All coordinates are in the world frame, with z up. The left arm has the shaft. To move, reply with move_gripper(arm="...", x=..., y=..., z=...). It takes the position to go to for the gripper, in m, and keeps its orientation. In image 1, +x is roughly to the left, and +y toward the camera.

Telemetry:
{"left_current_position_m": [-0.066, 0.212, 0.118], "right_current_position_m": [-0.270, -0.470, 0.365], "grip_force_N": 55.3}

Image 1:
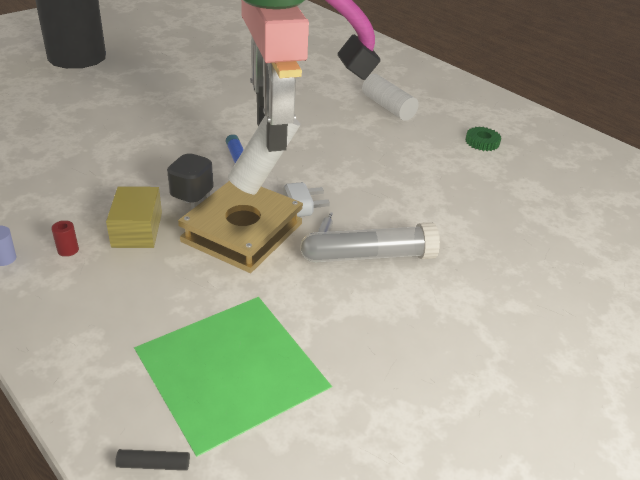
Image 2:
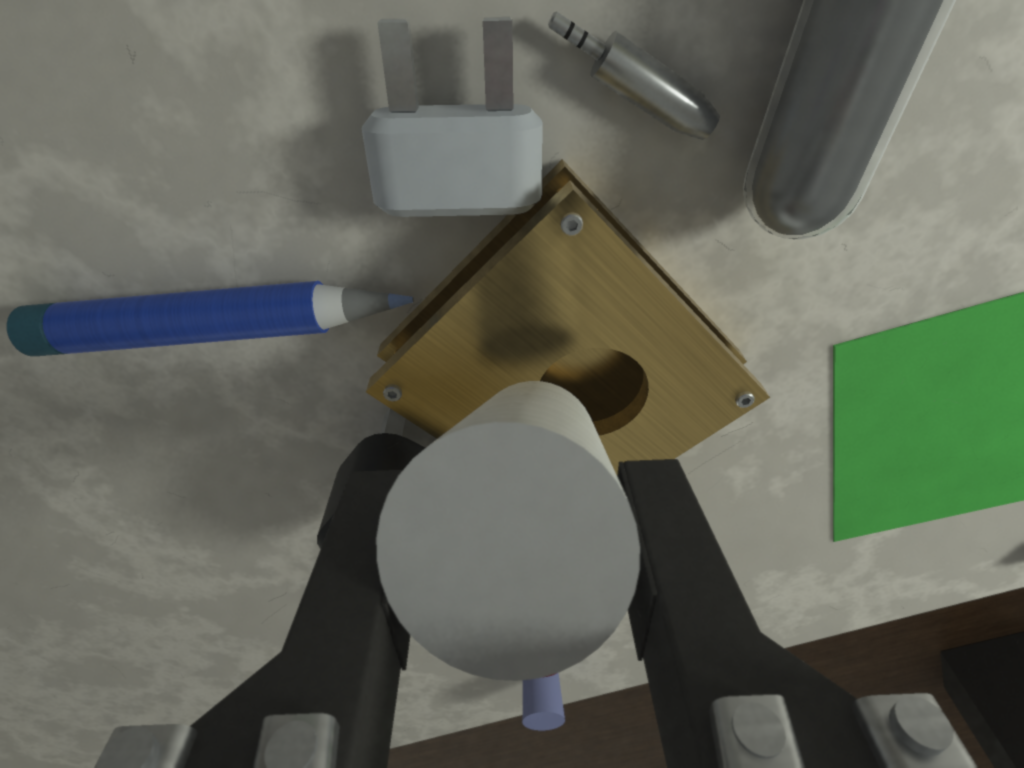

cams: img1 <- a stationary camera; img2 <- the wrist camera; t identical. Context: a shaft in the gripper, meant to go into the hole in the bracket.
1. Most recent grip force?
55.3 N

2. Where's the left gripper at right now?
[-0.066, 0.212, 0.118]
